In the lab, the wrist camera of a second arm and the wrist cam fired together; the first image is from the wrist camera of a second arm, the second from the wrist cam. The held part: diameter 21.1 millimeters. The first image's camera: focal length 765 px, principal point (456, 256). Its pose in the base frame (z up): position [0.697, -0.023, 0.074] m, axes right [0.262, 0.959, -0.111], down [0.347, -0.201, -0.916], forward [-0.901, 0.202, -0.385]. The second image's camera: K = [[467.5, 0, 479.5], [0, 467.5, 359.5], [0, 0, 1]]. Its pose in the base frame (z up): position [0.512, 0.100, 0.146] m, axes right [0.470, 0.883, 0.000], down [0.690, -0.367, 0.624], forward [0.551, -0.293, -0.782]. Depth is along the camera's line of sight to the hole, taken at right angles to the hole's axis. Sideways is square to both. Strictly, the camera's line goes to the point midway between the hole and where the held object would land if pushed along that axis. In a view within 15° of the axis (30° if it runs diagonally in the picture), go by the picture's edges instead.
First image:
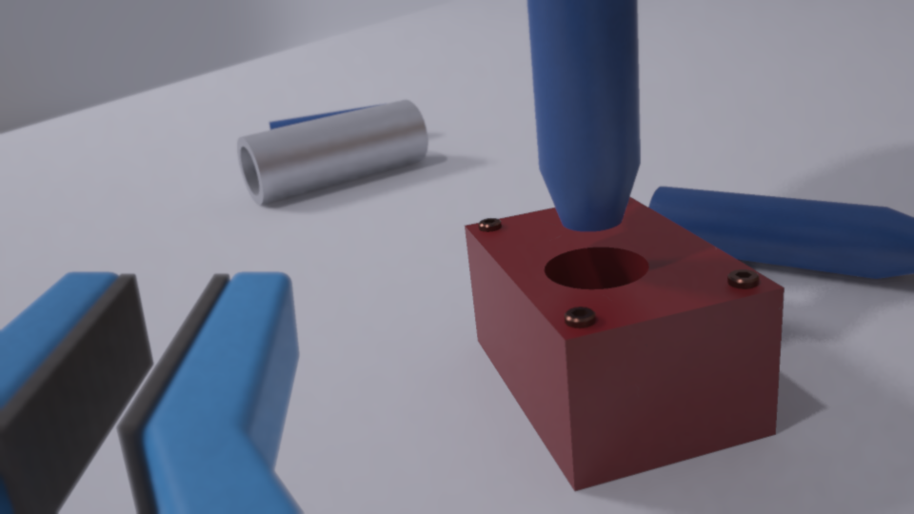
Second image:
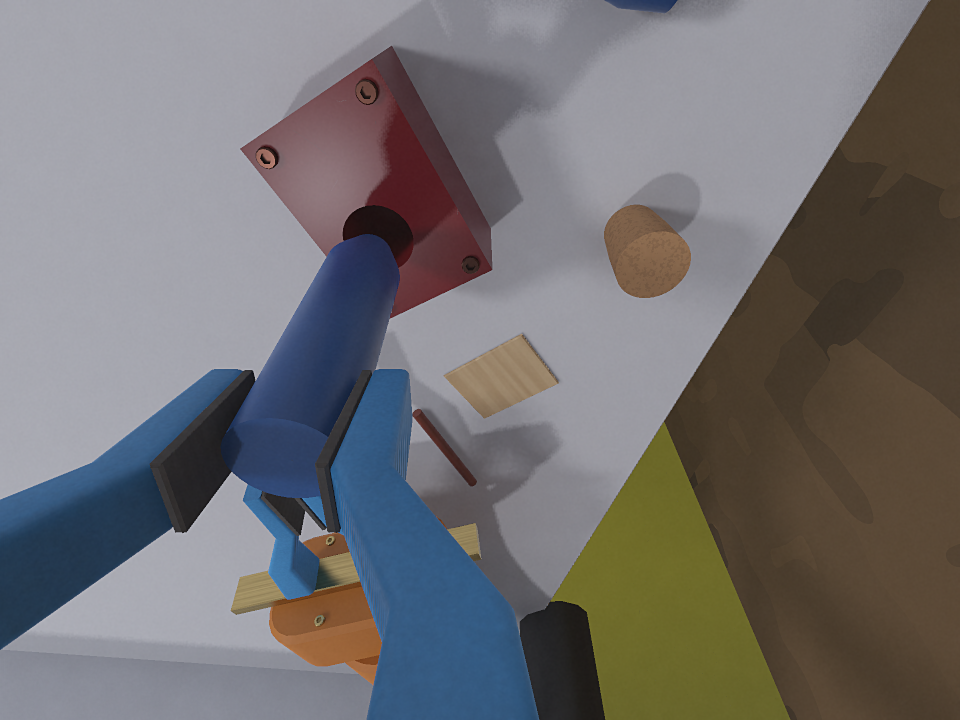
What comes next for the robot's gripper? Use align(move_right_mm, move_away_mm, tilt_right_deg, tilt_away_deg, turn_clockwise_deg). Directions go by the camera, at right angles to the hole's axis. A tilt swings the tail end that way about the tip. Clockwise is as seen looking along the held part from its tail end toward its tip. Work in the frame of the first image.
align(0.4, -0.3, 0, 0, 0)
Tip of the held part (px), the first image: (591, 220)
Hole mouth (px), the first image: (595, 267)
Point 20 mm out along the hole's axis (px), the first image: (592, 180)
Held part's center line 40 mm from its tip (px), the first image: (583, 30)
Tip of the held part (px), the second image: (370, 254)
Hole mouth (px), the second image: (378, 239)
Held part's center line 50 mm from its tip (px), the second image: (329, 354)
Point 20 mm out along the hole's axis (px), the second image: (366, 269)
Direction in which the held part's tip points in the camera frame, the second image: [0.00, -0.62, 0.78]
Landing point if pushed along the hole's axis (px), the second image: (376, 239)
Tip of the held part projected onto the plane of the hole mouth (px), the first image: (594, 266)
